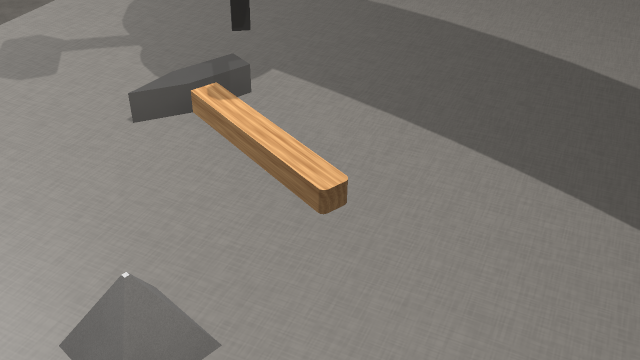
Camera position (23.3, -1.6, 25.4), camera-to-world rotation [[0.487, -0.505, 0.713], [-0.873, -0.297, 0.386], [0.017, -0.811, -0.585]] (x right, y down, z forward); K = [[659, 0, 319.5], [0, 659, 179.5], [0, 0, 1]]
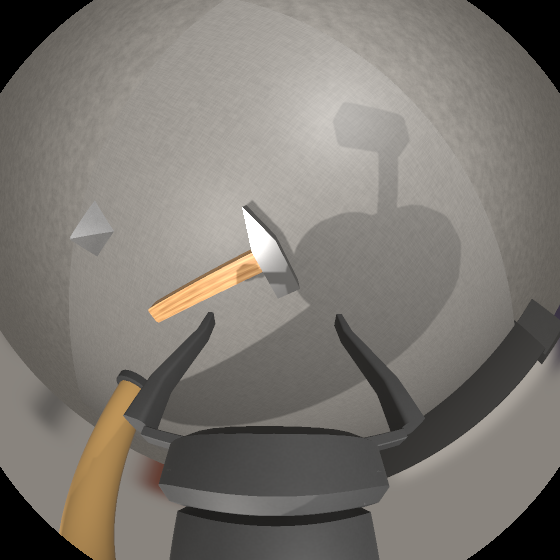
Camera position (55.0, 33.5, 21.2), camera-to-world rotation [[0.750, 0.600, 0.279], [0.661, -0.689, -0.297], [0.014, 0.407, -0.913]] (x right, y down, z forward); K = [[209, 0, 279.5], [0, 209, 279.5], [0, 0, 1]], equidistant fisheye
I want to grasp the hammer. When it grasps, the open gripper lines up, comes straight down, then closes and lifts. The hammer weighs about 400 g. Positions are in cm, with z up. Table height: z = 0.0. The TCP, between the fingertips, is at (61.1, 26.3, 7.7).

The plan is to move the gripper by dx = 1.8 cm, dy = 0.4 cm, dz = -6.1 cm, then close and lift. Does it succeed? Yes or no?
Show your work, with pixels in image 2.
Open fingertips: (245, 293) and (335, 294)
Their height above the table: 1.6 cm
Way in: clear.
The fingers overlap it by 0.9 cm from their tips.
They only catch its edge, so the first finger pushes it aside.
Answer: No
